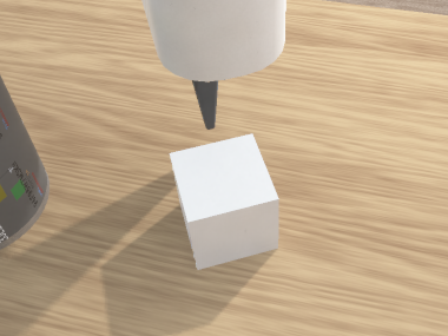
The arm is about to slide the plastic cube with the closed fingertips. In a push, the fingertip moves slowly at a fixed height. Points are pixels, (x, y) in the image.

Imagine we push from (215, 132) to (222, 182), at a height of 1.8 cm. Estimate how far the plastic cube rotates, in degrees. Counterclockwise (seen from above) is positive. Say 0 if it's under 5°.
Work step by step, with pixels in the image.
In the image, it goes mostly down.
The center of mass is at (225, 201).
The push's line passes through the center of mass.
Pushing down, through the center of mass, slides it with almost no turn.
Answer: 0
